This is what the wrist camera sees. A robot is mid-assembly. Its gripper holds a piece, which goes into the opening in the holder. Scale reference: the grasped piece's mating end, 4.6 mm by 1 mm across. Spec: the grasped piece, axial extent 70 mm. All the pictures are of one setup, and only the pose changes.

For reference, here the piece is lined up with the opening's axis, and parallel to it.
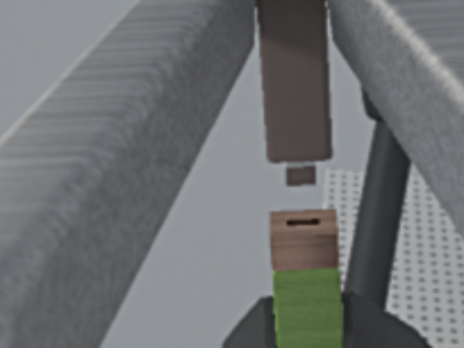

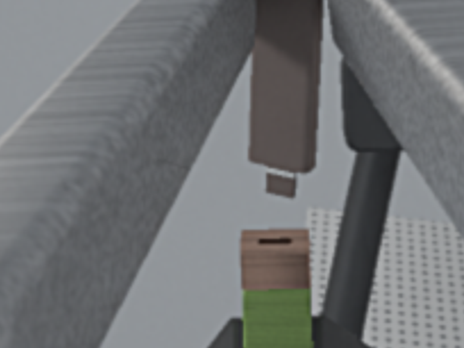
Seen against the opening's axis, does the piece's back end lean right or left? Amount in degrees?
Right, 3.6 degrees

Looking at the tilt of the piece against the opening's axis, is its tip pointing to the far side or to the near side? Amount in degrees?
Near side, 4.1 degrees
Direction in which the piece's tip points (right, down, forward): [-0.03, 0.96, 0.29]

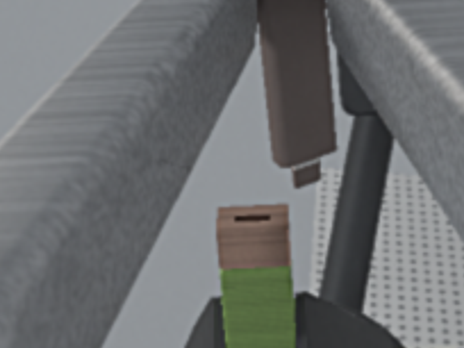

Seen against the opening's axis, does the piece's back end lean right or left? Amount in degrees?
Left, 2.0 degrees

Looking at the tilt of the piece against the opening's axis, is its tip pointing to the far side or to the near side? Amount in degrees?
Far side, 0.1 degrees
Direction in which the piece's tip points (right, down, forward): [0.10, 0.91, 0.39]

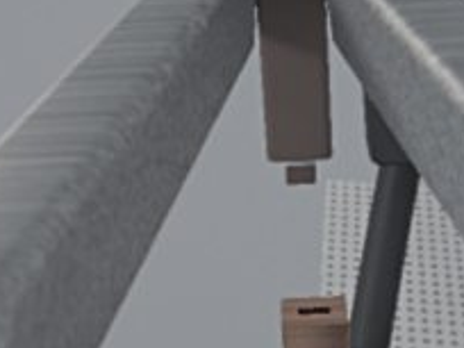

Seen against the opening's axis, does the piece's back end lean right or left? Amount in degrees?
0.0 degrees

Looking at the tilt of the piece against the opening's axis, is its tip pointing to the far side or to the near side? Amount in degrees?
Far side, 0.4 degrees
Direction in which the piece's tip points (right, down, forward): [0.06, 0.91, 0.40]

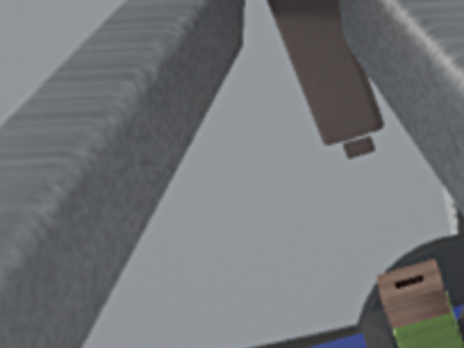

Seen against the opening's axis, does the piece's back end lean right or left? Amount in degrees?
Left, 0.3 degrees

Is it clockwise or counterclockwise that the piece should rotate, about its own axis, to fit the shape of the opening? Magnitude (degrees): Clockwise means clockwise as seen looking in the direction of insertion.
0.0 degrees

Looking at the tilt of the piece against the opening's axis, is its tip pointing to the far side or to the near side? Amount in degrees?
0.0 degrees
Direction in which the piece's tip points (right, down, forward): [0.32, 0.79, 0.52]

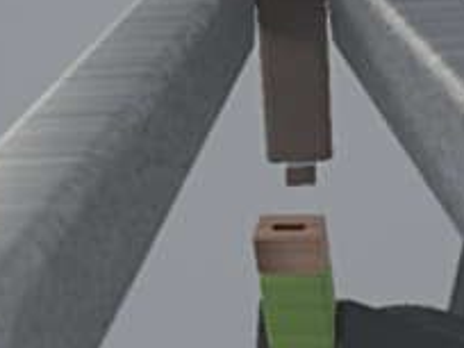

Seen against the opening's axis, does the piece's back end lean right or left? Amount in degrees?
Right, 4.1 degrees

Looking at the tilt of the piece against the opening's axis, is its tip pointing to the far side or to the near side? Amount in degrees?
Far side, 1.2 degrees
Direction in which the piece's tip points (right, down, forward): [0.06, 0.92, 0.39]

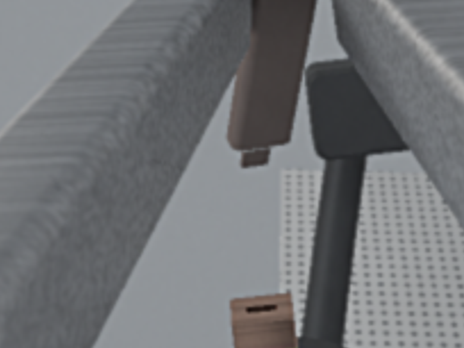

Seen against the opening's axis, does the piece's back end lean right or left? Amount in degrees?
Right, 12.3 degrees

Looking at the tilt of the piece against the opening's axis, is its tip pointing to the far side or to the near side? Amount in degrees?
Far side, 8.7 degrees
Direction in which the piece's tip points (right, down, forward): [-0.13, 0.84, 0.52]

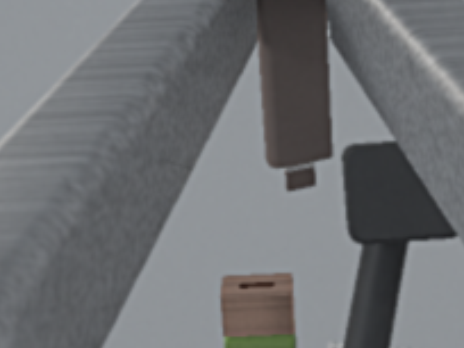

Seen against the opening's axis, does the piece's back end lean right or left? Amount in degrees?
Left, 0.2 degrees

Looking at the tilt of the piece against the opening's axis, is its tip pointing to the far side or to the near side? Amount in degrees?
Far side, 7.7 degrees
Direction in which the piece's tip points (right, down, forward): [0.06, 0.93, 0.36]
